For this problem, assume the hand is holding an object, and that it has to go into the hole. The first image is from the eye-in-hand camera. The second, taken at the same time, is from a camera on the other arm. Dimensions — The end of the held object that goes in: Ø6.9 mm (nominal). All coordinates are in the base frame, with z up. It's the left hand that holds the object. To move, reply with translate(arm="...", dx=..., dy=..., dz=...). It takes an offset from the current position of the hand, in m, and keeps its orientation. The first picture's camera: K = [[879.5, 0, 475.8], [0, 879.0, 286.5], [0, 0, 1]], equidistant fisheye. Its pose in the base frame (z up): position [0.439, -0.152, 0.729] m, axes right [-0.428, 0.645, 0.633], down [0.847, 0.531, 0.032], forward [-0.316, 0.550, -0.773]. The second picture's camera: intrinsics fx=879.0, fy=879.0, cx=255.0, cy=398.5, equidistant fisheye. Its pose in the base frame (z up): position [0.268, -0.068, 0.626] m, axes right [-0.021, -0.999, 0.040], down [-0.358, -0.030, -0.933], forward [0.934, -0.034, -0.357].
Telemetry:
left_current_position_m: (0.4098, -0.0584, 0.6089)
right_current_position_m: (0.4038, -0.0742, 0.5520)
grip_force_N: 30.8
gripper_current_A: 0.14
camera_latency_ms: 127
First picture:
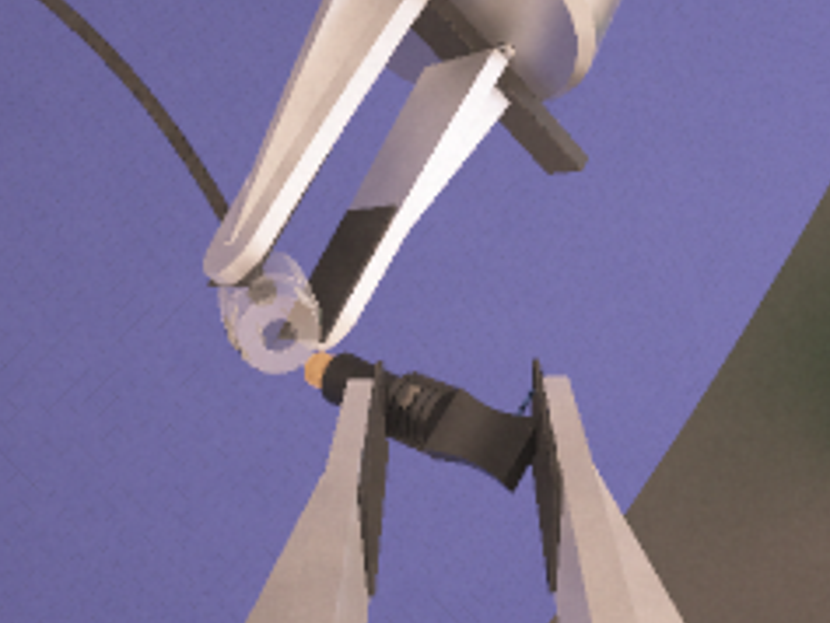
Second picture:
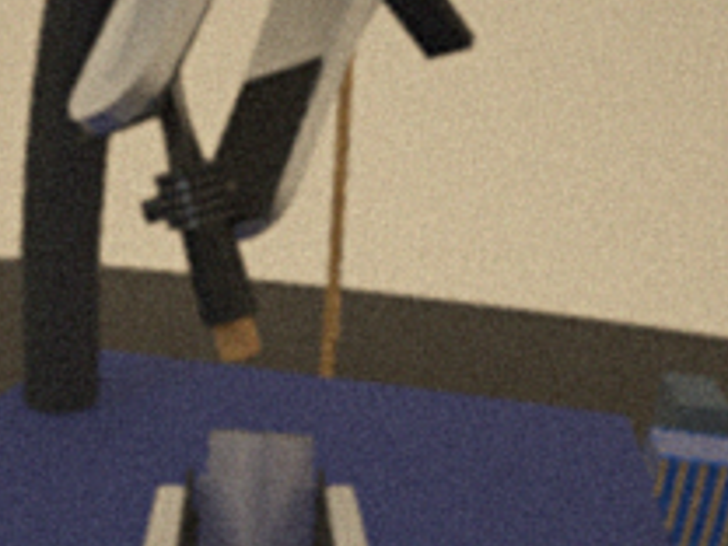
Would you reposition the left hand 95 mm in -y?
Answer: translate(arm="left", dx=0.0000, dy=-0.0950, dz=0.0000)
